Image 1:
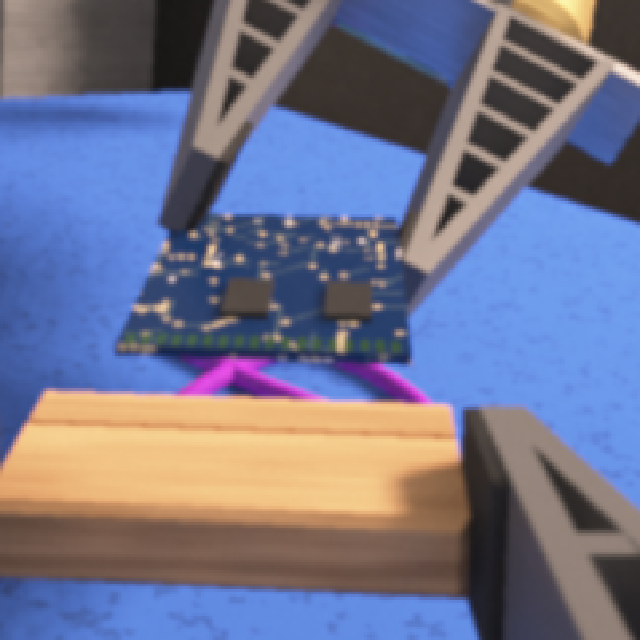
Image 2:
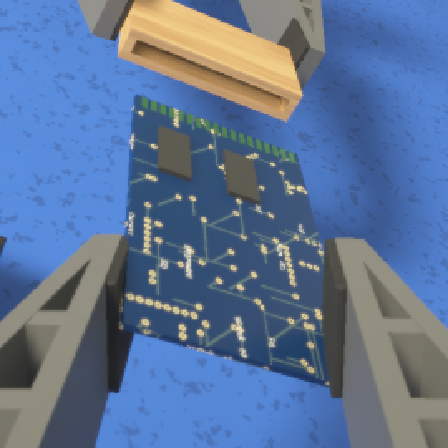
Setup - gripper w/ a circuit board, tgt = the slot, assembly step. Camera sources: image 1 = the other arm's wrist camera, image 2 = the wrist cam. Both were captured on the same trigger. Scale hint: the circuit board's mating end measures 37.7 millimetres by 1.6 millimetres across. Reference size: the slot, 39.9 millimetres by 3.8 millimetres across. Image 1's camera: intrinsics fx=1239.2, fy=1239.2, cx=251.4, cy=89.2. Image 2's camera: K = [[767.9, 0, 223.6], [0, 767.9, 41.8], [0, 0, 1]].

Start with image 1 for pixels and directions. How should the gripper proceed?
It's lined up and straight, so slide it straight in.
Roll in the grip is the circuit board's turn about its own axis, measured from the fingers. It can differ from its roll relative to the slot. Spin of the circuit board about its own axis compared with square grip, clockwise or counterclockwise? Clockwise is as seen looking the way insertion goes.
clockwise
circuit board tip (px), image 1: [262, 355]
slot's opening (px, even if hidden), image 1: [245, 433]
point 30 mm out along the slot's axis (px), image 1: [264, 330]
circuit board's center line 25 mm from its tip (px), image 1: [274, 286]
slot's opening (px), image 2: [212, 76]
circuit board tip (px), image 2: [217, 127]
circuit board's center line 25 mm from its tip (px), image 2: [226, 205]
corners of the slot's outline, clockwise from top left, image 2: [137, 39], [290, 99], [282, 111], [130, 52]
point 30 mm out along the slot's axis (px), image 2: [221, 154]
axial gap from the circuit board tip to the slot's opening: 21.1 mm
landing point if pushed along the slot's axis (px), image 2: [211, 75]
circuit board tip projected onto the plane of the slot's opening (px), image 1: [248, 431]
